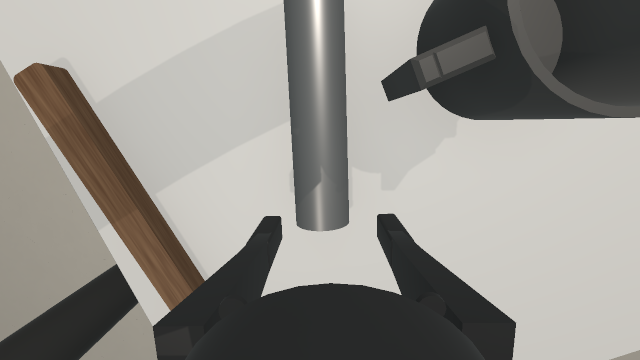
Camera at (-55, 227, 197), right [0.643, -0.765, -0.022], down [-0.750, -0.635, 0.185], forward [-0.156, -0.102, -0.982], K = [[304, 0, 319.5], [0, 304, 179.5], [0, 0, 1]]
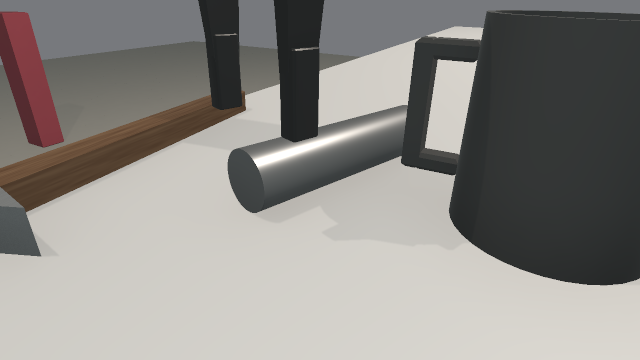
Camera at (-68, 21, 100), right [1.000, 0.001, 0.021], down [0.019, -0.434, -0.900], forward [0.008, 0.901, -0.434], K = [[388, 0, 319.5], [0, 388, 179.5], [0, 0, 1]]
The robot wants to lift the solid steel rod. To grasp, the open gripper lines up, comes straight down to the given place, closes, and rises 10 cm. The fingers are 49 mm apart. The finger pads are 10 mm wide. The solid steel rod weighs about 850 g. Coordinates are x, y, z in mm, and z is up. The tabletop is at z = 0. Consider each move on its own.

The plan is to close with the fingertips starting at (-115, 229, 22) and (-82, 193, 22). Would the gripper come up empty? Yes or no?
Yes

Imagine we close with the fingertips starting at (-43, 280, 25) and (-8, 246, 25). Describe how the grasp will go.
It slips out of the fingers as they lift.
